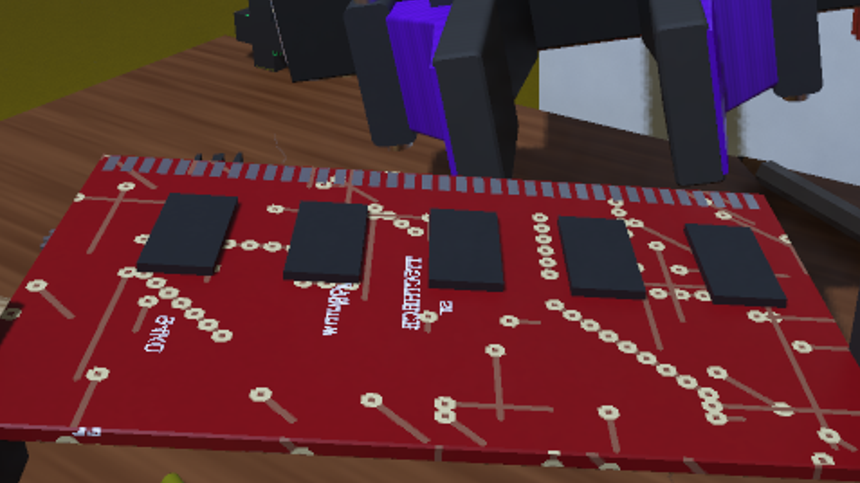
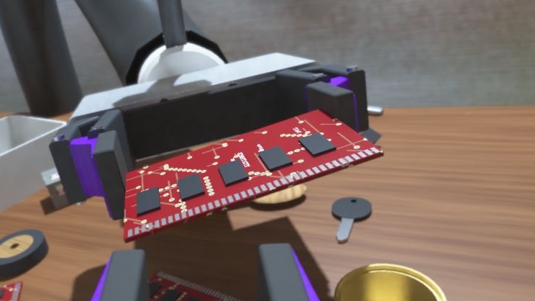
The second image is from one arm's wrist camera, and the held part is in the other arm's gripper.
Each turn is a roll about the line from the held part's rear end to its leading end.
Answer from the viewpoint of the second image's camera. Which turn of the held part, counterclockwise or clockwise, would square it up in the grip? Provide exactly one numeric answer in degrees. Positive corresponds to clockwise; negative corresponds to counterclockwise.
6
